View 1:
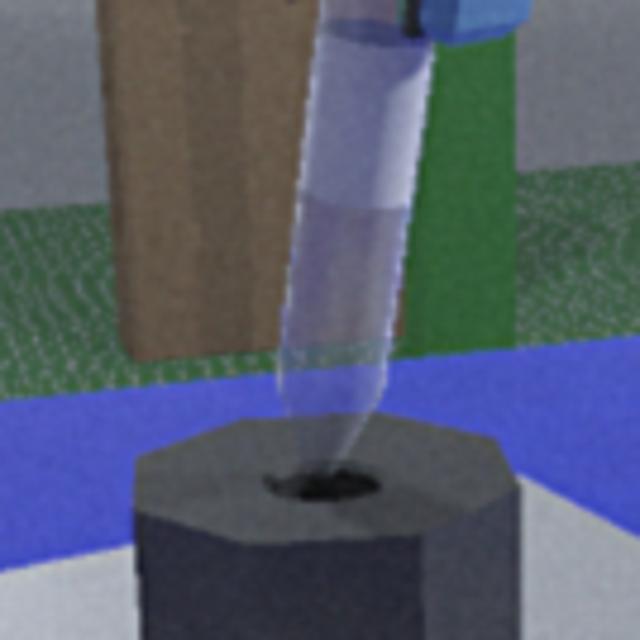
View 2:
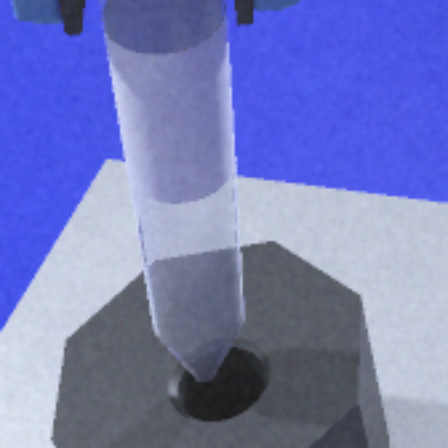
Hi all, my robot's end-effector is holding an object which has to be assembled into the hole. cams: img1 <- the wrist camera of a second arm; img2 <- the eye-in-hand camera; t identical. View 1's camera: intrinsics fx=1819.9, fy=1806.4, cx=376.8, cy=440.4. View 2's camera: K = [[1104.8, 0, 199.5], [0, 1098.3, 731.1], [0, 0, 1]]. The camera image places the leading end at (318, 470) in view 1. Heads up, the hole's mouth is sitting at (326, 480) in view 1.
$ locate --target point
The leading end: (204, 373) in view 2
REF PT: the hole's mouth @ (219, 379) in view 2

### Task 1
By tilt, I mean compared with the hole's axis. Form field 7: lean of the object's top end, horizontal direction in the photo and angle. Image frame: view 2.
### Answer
Right, 10.6°
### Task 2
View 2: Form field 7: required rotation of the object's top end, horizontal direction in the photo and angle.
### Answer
Left, 10.6°
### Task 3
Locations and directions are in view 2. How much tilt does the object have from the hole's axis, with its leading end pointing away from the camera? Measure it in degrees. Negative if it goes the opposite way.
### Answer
3.9
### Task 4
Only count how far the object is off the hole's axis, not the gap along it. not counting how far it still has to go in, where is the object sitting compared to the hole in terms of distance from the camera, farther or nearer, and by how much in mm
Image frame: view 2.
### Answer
farther, 2 mm
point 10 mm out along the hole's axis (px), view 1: (323, 403)
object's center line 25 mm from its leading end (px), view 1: (342, 285)
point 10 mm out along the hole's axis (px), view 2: (201, 333)
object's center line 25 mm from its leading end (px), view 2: (189, 242)
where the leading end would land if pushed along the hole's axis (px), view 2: (205, 375)
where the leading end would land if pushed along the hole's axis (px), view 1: (318, 474)
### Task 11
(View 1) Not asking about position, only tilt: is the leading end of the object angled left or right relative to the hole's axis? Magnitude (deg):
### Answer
8.5° left
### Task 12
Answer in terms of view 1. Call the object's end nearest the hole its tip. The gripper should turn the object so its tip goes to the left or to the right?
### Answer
So the tip goes to the right.
